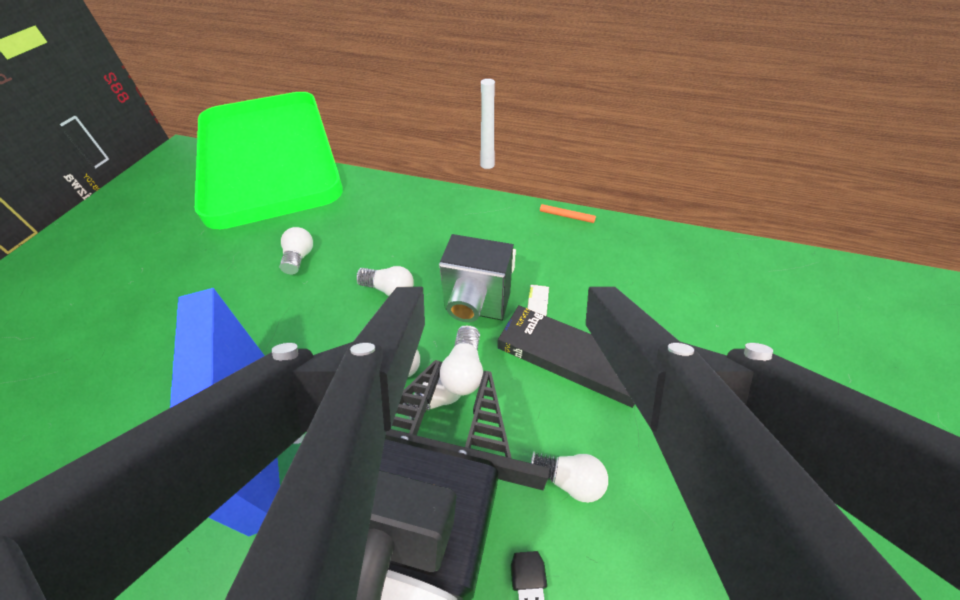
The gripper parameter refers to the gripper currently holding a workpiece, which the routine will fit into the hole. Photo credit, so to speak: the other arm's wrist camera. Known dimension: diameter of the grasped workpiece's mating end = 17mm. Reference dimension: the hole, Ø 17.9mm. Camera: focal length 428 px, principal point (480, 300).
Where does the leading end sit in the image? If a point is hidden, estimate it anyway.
(468, 332)
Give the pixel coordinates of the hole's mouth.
(462, 311)
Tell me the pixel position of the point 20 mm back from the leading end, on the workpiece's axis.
(464, 354)
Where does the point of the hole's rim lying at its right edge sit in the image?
(473, 315)
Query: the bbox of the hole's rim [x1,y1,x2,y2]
[451, 304, 473, 319]
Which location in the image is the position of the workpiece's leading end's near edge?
(470, 326)
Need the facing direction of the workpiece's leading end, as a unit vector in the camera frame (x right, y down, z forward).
[0.12, -0.72, 0.68]
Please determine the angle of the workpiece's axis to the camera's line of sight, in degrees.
52
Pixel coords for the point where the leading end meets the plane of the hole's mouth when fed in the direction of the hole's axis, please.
(475, 311)
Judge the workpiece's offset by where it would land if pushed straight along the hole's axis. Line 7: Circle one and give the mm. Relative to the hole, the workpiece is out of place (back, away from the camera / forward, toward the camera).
Forward, toward the camera, 6.3 mm
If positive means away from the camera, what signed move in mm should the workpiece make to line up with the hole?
+6.3 mm
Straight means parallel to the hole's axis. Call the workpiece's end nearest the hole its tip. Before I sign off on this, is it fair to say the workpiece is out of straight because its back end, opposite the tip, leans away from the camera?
No
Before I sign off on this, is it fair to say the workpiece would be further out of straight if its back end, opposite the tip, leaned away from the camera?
No
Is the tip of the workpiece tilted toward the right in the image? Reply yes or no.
no
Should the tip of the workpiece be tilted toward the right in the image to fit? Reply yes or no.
yes
